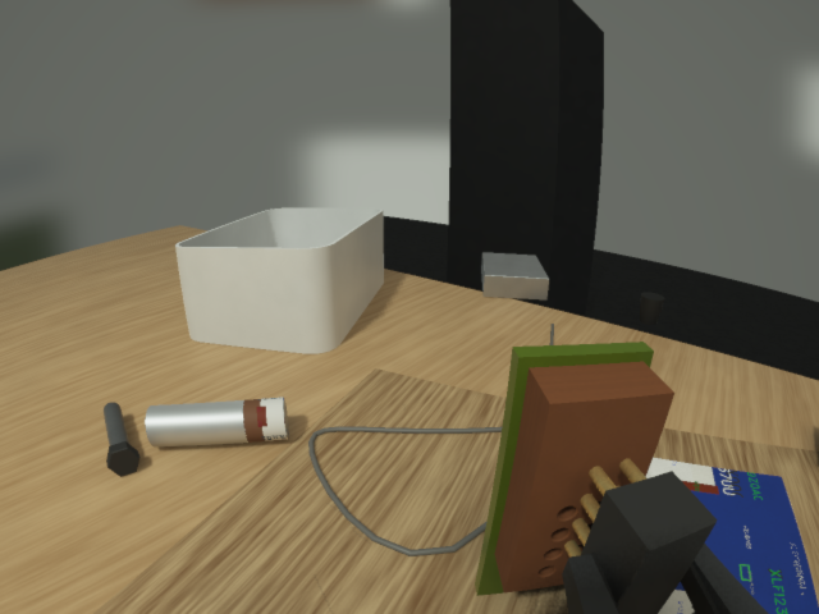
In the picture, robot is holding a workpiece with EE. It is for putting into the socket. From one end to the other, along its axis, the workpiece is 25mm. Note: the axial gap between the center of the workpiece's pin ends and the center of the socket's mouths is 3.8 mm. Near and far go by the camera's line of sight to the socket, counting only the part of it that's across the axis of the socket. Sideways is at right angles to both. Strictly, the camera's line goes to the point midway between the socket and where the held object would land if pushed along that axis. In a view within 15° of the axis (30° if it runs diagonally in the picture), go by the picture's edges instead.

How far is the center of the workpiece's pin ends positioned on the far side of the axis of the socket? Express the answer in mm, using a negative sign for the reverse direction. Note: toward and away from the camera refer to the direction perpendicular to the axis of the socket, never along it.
-14.5
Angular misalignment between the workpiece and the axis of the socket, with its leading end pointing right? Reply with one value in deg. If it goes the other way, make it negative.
-6
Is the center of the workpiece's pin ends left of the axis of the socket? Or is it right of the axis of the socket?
Right
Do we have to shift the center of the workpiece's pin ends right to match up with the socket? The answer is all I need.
No
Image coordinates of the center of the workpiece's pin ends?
[596, 507]
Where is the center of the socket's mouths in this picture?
[571, 542]
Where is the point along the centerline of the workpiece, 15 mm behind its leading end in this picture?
[628, 553]
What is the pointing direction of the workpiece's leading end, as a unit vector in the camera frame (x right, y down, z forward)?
[-0.16, -0.35, 0.92]
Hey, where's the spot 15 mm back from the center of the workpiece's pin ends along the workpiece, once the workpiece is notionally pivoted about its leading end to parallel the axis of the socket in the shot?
[621, 555]
